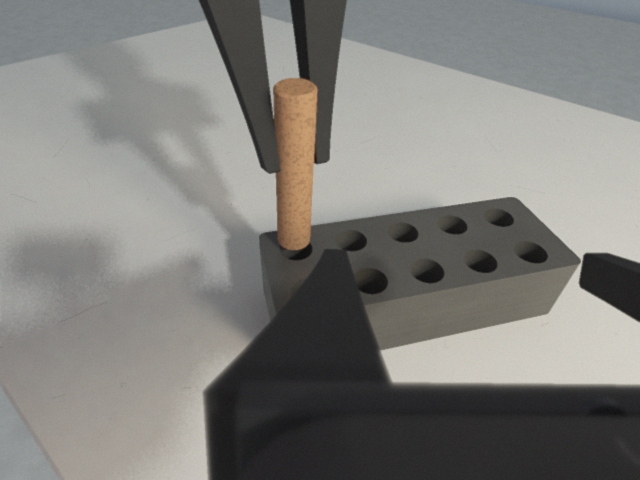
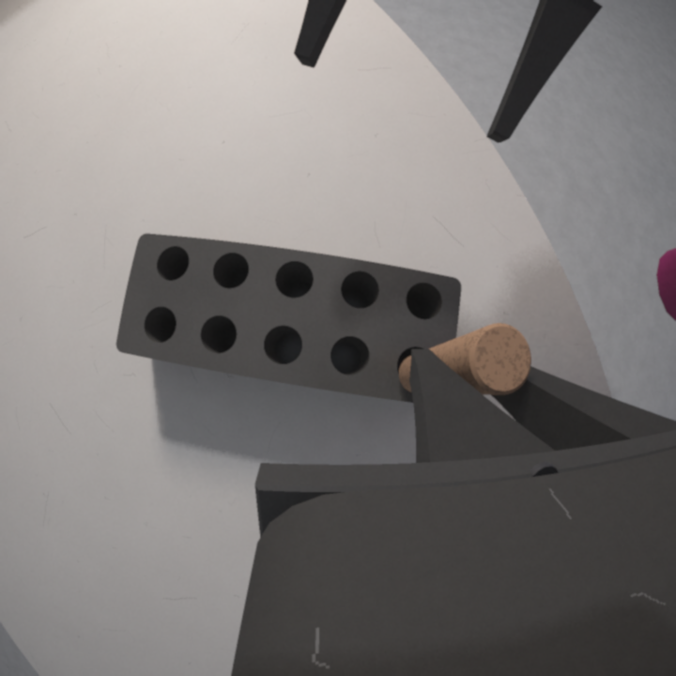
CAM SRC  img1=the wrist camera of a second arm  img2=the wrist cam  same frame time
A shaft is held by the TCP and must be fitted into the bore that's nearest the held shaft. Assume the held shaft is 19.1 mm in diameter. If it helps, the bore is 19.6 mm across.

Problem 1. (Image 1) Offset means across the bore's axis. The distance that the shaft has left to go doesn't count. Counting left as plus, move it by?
-1.2 mm

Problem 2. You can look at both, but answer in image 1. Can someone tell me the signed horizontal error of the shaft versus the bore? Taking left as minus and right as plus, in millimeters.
-1.2 mm

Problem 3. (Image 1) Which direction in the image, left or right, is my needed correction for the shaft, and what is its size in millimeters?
Right, 1.2 mm

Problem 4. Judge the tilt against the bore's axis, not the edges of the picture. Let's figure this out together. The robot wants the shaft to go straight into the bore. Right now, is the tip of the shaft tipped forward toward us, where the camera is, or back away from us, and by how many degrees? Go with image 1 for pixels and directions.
Back away from us, 3 degrees.

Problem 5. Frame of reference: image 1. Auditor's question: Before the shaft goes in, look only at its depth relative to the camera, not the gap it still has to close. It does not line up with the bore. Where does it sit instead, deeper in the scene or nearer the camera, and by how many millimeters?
Deeper in the scene, 3.9 mm

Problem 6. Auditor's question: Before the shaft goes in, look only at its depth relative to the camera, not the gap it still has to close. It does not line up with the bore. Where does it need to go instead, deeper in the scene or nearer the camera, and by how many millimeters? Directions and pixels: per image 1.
Nearer the camera, 3.9 mm
